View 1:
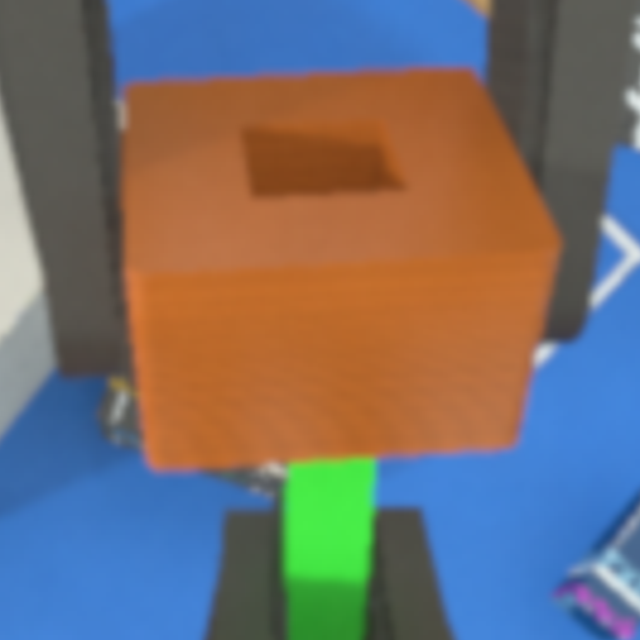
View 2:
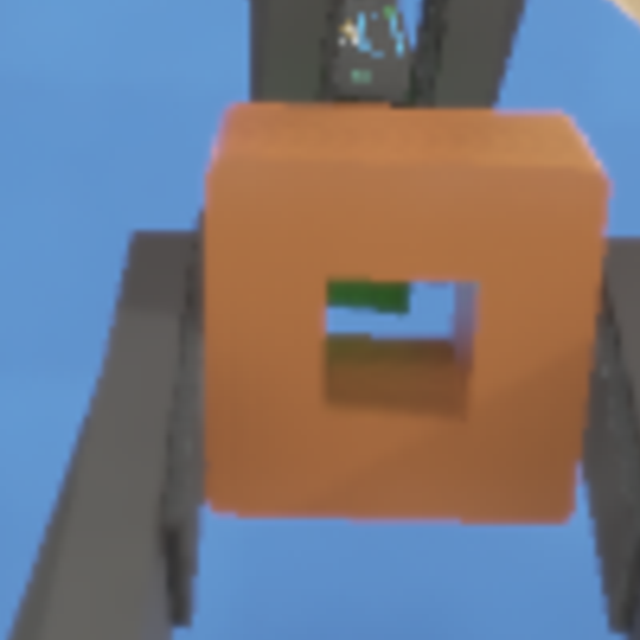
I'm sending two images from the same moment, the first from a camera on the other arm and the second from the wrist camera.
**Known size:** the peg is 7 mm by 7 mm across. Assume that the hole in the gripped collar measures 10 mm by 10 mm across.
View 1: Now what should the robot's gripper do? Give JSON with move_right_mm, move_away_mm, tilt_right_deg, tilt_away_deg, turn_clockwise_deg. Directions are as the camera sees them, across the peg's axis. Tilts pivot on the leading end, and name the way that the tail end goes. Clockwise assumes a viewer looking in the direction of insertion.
{"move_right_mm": 1.5, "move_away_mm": 0.2, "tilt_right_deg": 0, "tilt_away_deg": 1, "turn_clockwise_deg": 6}

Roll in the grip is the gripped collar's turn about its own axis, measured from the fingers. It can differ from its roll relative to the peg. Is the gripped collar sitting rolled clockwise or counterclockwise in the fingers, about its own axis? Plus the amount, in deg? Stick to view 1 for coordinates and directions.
clockwise, 1°

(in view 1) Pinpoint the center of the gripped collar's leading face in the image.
(314, 352)

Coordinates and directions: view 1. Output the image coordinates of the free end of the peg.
(334, 355)

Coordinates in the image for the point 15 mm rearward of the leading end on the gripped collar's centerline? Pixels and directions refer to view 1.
(320, 164)

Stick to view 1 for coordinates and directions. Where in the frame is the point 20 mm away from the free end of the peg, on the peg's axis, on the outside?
(344, 91)

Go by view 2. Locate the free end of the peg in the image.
(369, 271)

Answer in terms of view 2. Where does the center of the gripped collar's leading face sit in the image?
(390, 274)

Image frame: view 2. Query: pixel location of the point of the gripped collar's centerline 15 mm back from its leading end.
(398, 348)

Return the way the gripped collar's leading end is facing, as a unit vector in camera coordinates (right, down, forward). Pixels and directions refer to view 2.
[0.00, -0.40, 0.92]

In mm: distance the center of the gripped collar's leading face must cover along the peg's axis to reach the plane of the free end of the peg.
0 mm

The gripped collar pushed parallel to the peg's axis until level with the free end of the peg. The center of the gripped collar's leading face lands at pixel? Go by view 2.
(390, 272)

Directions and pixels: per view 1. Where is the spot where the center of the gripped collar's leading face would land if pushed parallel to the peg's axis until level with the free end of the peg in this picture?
(313, 356)

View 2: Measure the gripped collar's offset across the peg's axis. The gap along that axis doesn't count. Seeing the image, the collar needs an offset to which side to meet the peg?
The left
